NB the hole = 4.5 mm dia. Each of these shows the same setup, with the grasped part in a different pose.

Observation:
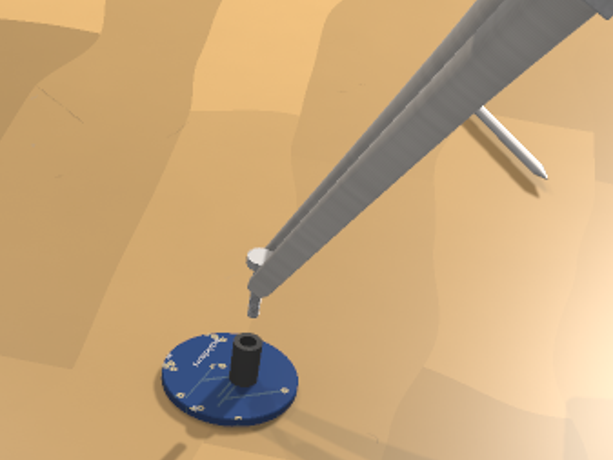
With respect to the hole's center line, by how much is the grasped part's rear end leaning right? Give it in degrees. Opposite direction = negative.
+1

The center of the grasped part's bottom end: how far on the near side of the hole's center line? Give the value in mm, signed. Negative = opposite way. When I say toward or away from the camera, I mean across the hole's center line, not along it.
-1.8

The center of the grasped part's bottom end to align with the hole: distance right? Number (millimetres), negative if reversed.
-0.3

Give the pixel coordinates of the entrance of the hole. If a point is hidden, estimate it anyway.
[248, 341]

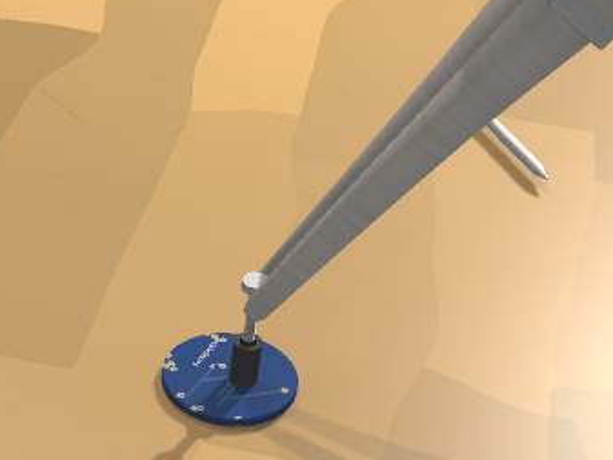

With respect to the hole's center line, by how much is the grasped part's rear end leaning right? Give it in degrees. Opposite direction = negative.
0

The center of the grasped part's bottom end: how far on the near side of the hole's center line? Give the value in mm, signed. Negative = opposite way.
0.0

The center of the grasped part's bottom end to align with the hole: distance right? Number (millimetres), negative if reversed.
0.0

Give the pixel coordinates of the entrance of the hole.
[248, 341]

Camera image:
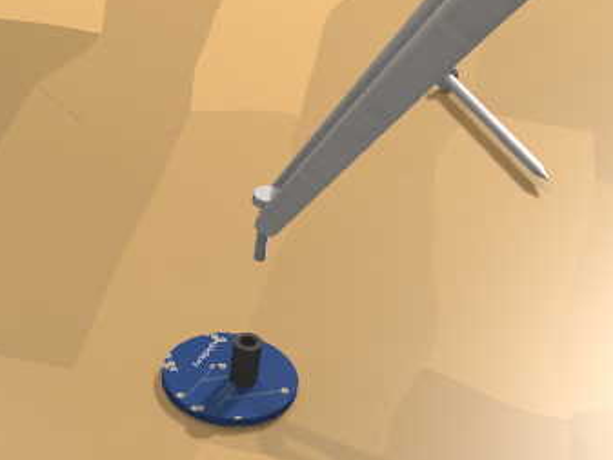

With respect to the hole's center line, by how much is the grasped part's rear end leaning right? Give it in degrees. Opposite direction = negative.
0

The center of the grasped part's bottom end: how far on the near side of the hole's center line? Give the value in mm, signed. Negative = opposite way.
-0.1

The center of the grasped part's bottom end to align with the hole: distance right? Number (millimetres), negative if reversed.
0.0

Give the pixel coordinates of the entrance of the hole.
[248, 341]

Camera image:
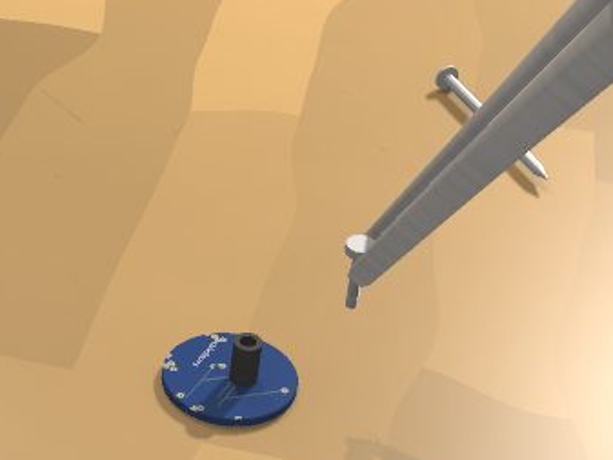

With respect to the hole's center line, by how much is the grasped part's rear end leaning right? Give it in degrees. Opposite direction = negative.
-2

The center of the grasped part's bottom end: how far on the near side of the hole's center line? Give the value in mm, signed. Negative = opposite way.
+3.9

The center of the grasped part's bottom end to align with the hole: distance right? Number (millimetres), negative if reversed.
-23.9

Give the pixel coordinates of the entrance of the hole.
[248, 341]

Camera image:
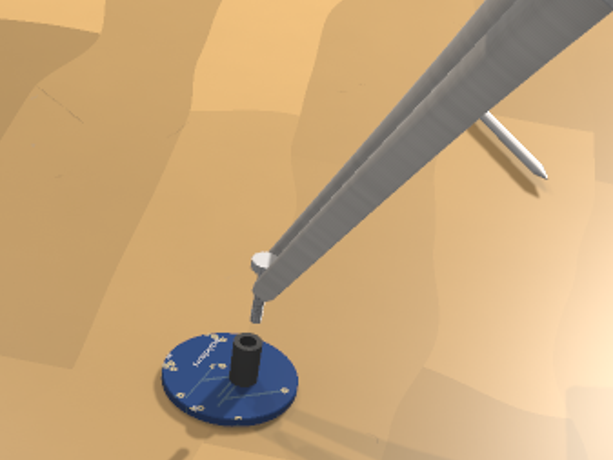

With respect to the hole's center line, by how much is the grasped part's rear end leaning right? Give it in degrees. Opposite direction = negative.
+2

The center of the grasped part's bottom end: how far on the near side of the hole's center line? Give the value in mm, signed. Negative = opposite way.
+0.2

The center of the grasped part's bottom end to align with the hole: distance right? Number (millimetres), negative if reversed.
-1.1

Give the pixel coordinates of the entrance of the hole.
[248, 341]

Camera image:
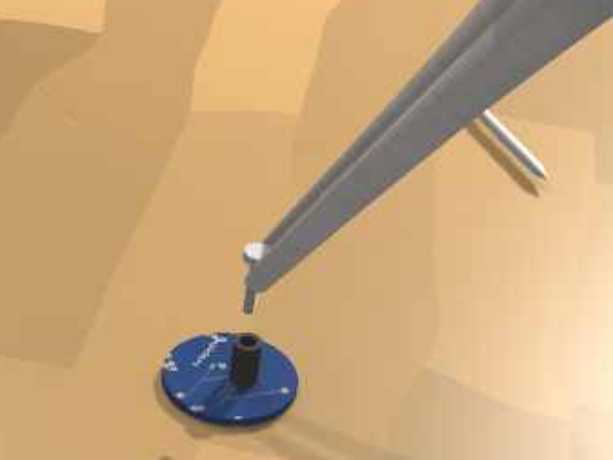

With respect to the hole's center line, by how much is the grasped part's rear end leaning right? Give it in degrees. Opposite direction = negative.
+2

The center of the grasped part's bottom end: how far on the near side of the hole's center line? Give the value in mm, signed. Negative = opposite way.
+0.2

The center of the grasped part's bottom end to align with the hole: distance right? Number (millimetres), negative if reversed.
+1.1

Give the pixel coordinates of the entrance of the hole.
[248, 341]

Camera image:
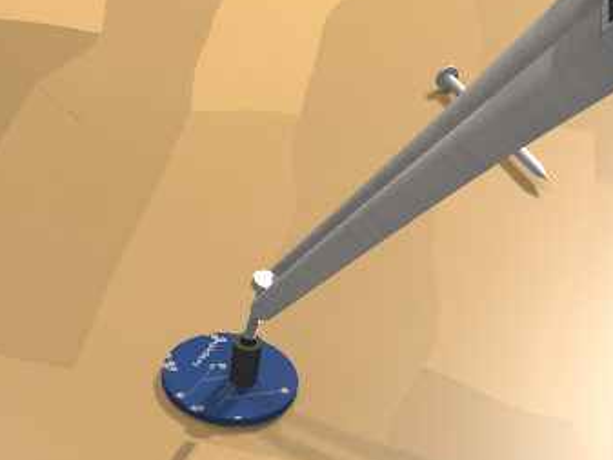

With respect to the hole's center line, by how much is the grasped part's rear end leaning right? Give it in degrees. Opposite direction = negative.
+8

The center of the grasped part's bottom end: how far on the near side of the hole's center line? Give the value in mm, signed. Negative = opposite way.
+2.1

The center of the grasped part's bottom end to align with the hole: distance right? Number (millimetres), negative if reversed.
+0.1

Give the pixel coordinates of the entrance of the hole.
[248, 341]

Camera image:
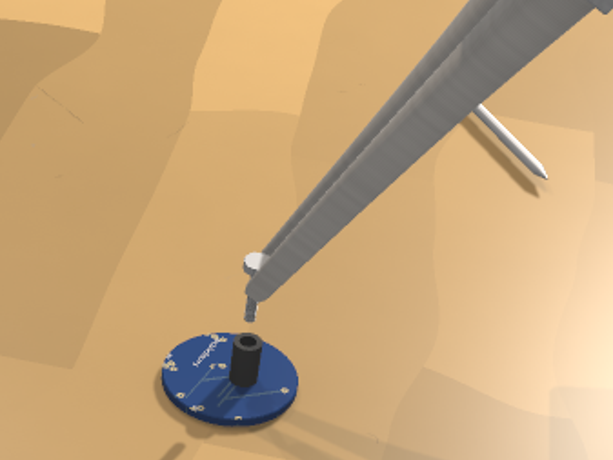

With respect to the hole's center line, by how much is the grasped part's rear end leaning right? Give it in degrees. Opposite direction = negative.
+1

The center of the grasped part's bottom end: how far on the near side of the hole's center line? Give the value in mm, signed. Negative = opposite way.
-1.0

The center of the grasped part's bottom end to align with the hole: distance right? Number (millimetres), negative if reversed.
+0.4

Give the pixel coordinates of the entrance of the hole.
[248, 341]
